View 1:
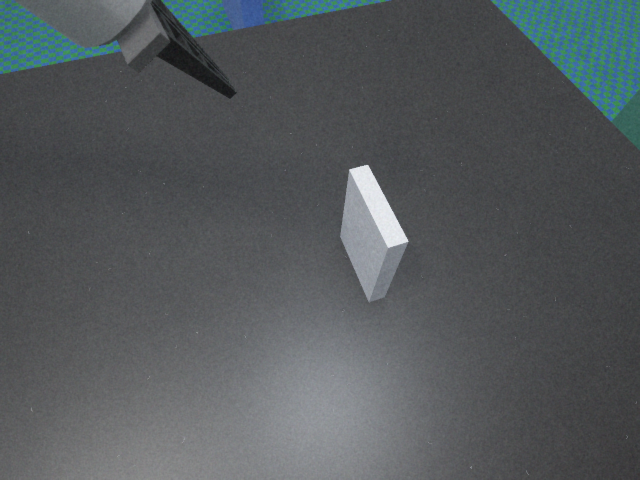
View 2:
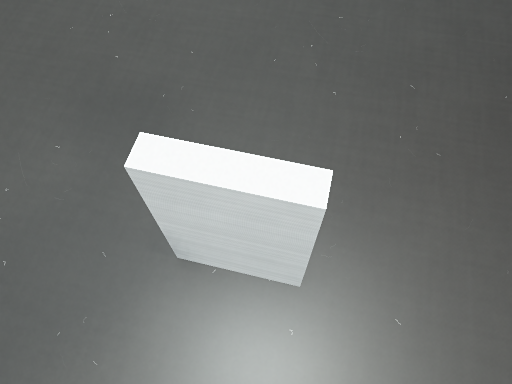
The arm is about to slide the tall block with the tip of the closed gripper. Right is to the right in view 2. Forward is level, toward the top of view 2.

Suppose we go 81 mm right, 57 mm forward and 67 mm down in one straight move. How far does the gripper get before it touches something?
About 102 mm
